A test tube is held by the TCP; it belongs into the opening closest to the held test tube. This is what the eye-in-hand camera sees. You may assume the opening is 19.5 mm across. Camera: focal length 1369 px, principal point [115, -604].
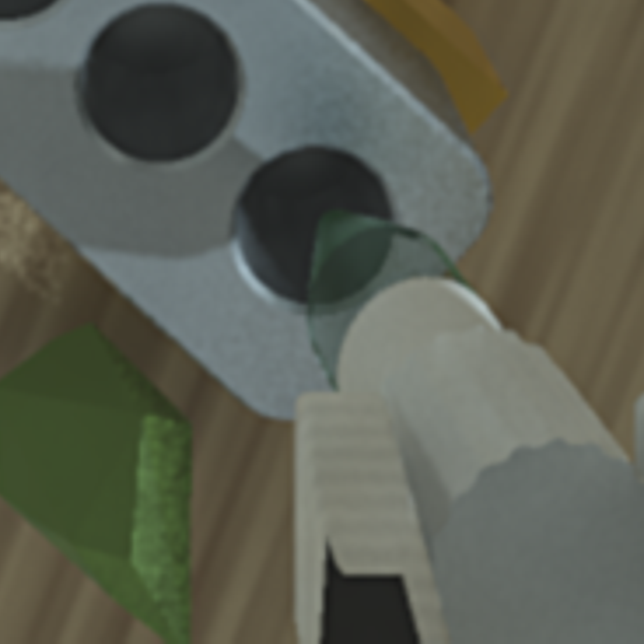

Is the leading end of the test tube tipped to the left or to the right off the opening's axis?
left
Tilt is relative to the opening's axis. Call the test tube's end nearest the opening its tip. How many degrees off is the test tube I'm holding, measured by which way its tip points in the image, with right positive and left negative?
-11°
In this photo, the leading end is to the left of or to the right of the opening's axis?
right
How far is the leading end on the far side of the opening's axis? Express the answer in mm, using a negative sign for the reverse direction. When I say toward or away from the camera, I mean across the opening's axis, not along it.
-2.2
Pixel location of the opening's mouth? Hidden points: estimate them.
[315, 230]
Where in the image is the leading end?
[334, 228]
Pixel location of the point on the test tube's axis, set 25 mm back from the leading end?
[418, 364]
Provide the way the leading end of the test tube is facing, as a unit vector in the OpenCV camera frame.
[-0.18, 0.05, 0.98]
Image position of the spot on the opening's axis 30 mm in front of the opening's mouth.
[359, 412]
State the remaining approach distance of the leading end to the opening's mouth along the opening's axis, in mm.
4.1 mm
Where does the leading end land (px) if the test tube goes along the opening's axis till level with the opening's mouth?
[329, 208]
